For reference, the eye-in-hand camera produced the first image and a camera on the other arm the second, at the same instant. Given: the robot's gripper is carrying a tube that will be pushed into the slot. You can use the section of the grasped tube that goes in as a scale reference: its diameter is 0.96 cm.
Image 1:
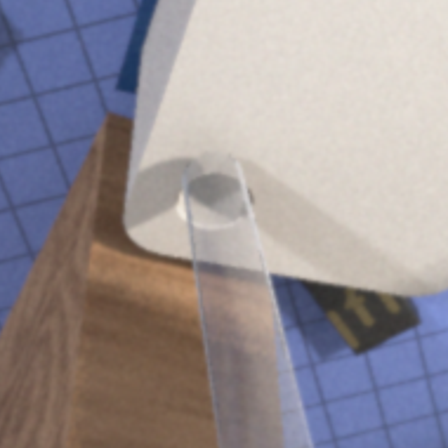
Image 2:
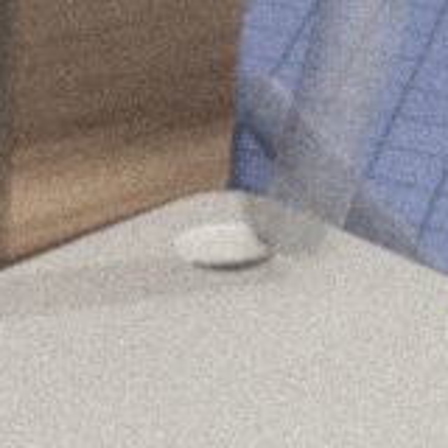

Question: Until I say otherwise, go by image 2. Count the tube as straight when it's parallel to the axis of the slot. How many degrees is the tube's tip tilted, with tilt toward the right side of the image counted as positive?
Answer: -11°

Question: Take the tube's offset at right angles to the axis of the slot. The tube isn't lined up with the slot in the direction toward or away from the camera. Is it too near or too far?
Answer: Too near

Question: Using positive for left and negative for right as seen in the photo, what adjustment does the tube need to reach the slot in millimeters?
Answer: +9 mm

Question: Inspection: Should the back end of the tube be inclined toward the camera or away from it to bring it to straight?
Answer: The back end should be inclined 14° away from the camera.

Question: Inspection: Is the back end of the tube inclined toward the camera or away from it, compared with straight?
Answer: The back end is inclined 14° toward the camera.
